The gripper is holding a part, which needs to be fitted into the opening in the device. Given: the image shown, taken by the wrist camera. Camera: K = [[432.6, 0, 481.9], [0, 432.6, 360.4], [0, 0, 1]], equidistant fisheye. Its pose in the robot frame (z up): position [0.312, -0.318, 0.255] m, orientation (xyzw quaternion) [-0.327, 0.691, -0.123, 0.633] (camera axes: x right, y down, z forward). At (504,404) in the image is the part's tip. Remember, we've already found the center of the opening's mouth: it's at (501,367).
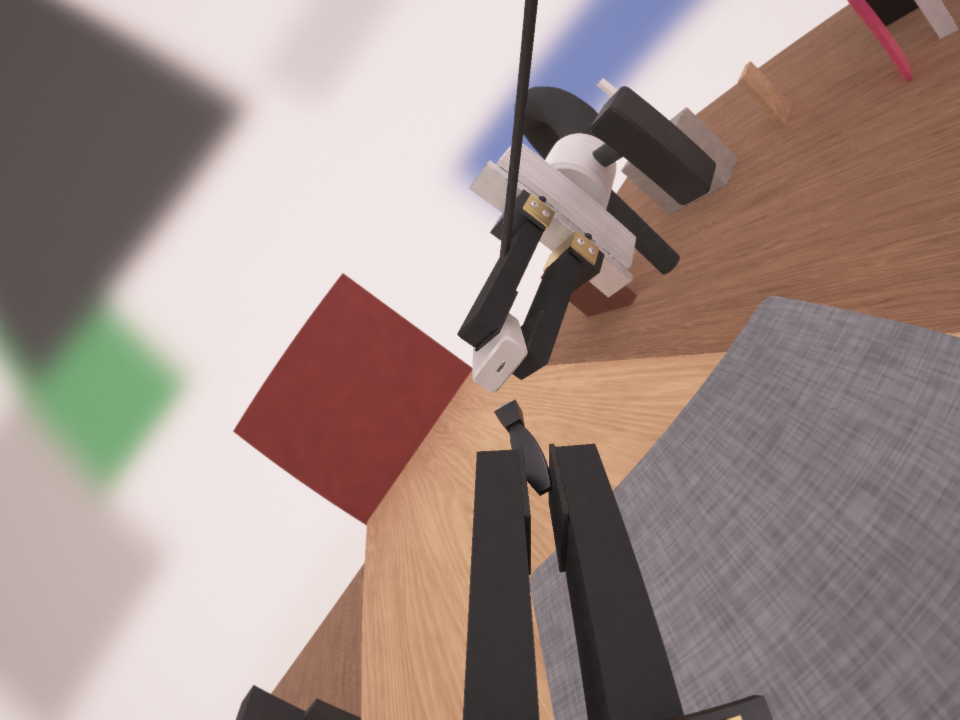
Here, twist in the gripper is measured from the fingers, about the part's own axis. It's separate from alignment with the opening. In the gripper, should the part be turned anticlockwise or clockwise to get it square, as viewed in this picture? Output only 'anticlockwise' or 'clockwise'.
clockwise

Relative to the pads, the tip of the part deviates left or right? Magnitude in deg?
left, 8 degrees

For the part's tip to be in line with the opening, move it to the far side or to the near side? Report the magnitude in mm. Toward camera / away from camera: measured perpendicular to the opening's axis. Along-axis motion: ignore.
near side, 6 mm

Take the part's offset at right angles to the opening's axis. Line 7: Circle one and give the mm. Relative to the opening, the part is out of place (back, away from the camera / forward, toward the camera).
Back, away from the camera, 6 mm

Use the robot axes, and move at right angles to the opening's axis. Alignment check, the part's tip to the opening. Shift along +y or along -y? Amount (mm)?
-y, 5 mm

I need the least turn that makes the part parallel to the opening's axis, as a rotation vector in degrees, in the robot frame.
[1, -1, -11]

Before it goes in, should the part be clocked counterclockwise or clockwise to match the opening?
counterclockwise

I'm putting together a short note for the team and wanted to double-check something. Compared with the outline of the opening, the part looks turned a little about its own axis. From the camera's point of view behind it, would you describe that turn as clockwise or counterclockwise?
Clockwise

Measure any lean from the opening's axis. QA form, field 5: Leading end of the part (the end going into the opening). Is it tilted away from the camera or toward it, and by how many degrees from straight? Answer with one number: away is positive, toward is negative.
8°

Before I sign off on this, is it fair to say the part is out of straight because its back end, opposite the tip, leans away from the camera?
No

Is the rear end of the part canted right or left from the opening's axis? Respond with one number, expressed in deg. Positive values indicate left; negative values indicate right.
-7

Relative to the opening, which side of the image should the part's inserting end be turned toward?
Right

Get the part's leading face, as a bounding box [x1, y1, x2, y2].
[498, 400, 510, 408]

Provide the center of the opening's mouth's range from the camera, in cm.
17.6 cm

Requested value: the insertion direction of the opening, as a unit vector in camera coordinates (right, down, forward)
[-0.01, -0.40, 0.92]

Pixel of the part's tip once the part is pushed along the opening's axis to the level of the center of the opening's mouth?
(502,381)

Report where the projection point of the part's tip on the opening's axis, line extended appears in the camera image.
(504,390)
